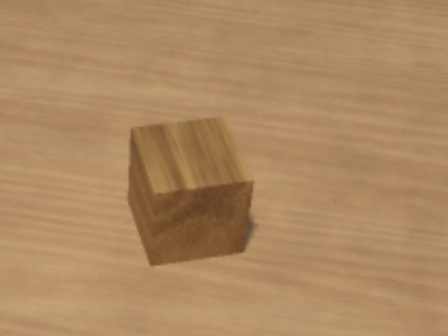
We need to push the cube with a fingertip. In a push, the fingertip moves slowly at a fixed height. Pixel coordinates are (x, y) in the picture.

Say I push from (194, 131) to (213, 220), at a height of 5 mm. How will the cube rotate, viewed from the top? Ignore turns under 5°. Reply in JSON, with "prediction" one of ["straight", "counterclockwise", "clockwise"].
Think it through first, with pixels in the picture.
In the picture, it goes mostly down.
The center of mass is at (188, 191). Projected to the push's height, it's at (185, 219).
The push's line passes right of the center of mass.
Pushing down, right of the center of mass, turns it clockwise.
Answer: {"prediction": "clockwise"}
